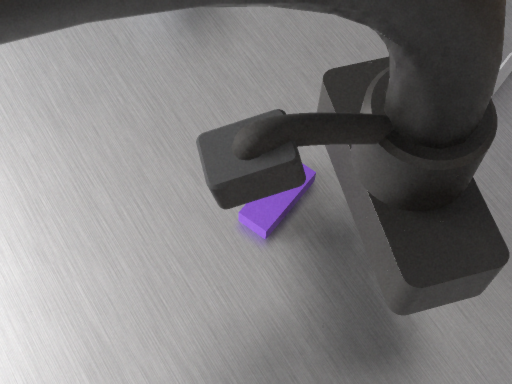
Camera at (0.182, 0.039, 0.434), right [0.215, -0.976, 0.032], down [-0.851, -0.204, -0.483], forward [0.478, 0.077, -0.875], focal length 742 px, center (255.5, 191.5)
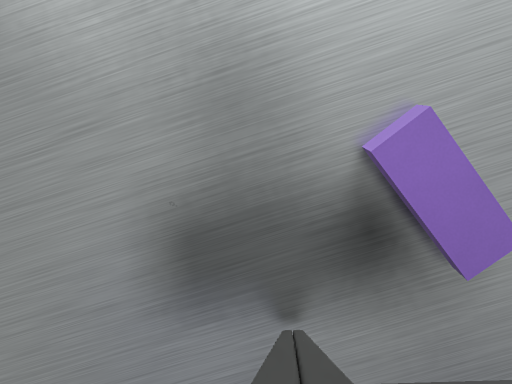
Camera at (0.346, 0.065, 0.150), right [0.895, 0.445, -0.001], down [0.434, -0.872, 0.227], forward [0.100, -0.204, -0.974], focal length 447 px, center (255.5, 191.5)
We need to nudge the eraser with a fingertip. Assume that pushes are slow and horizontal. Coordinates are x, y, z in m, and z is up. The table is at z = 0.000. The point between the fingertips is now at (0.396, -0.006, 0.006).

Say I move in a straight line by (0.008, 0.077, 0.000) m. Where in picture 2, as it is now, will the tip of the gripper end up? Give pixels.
(424, 153)

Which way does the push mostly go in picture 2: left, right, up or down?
up

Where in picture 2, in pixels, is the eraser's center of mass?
(442, 193)

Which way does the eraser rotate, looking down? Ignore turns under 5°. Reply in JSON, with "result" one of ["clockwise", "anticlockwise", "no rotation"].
{"result": "clockwise"}

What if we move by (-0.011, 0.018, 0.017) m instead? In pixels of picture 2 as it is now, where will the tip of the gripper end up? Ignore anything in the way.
(290, 303)
